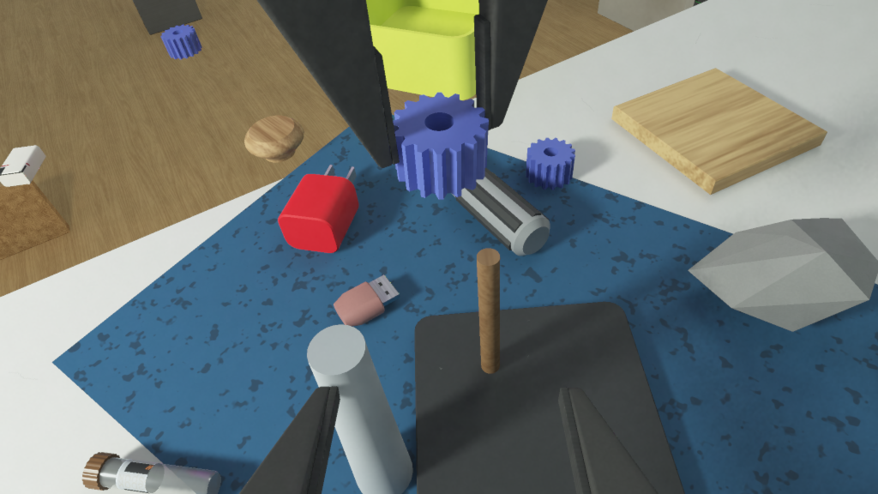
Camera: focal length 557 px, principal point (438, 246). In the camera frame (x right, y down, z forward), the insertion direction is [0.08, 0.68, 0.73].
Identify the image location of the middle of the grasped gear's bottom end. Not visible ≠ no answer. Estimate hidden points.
(441, 167)
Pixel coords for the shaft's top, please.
(488, 256)
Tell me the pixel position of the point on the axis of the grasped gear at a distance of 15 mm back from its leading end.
(439, 124)
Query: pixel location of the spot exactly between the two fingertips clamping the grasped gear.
(439, 142)
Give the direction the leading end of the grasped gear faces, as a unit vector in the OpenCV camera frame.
[0.03, 0.64, 0.77]
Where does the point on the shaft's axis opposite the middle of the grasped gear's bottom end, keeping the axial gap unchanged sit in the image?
(486, 178)
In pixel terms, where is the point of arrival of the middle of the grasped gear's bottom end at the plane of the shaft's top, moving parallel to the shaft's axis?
(448, 244)
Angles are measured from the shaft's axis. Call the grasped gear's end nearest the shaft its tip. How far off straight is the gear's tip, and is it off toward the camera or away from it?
3°, away from the camera
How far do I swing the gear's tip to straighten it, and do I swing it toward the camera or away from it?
3°, toward the camera
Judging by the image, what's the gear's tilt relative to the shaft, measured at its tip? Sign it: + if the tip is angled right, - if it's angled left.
-2°
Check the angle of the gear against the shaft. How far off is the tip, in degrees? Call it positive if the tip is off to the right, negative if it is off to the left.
-2°
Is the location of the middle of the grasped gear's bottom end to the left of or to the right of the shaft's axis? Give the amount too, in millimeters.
left, 12.3 mm
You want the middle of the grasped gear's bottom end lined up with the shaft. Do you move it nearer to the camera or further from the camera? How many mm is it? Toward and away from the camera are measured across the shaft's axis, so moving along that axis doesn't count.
nearer, 6.2 mm
